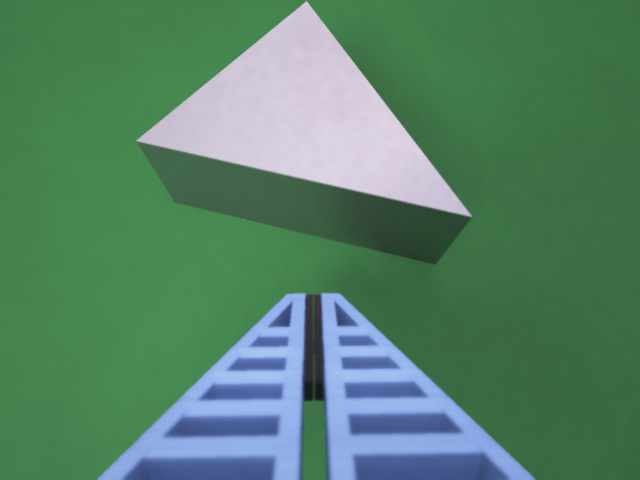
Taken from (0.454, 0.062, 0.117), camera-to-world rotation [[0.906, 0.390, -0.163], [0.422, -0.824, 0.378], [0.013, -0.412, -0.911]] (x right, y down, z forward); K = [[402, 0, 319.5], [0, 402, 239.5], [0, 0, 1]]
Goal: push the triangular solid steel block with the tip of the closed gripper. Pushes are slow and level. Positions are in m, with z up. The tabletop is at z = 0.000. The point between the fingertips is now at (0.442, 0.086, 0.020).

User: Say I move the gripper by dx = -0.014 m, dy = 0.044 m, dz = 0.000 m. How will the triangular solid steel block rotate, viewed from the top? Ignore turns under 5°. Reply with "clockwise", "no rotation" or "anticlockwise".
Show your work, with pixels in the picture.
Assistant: The push goes from (313, 302) to (334, 152).
In the picture, it goes mostly up.
The center of mass is at (302, 145). Projected to the push's height, it's at (302, 137).
The push's line passes right of the center of mass.
Pushing up, right of the center of mass, turns it counterclockwise.
Answer: anticlockwise
